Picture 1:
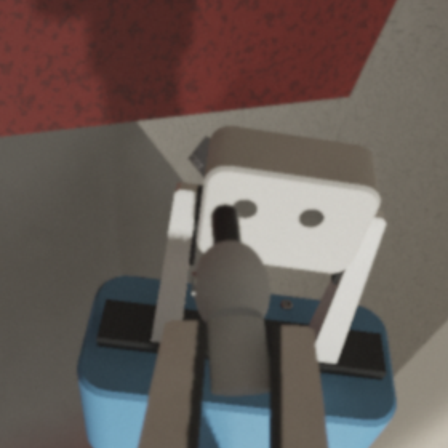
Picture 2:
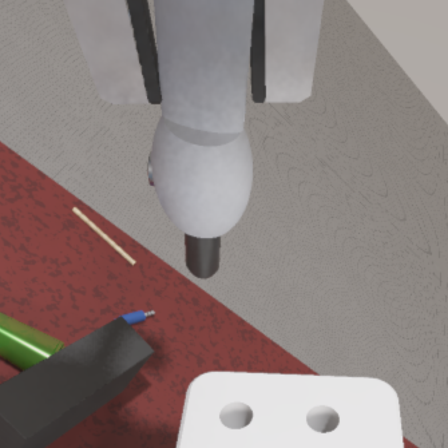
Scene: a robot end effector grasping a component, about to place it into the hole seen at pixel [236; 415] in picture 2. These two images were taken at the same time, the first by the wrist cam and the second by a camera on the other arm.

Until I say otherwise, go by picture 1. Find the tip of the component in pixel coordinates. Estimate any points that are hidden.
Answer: (224, 211)
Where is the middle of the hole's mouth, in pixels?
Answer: (244, 209)
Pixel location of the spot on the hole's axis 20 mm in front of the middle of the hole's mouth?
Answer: (241, 266)
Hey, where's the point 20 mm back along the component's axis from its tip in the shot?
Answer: (232, 291)
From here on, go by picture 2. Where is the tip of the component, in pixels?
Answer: (202, 268)
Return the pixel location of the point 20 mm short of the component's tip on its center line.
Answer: (203, 165)
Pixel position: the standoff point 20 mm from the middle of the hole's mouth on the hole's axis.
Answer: (227, 346)
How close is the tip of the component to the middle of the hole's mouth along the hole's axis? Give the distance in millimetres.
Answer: 21.1 mm
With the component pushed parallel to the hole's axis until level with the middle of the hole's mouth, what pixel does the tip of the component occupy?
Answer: (215, 348)
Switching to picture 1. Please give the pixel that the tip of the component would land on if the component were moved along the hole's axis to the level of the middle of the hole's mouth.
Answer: (229, 148)
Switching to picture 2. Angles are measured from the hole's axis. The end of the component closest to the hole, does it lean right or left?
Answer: It leans left.
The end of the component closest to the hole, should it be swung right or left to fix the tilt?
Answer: It should be swung right.
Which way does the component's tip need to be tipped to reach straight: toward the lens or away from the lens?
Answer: Toward the lens, by 8°.
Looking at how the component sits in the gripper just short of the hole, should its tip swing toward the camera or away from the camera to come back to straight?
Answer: Its tip should swing 8° toward the camera.
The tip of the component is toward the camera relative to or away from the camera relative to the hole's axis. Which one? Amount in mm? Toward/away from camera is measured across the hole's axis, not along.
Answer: 19.0 mm away
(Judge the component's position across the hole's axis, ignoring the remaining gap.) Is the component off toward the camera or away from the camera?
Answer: away from the camera
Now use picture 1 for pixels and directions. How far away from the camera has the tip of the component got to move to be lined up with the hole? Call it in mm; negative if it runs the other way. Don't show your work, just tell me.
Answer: 18.5
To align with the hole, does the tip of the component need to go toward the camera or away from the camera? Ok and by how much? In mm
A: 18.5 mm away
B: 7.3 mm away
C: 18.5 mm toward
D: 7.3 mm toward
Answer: A
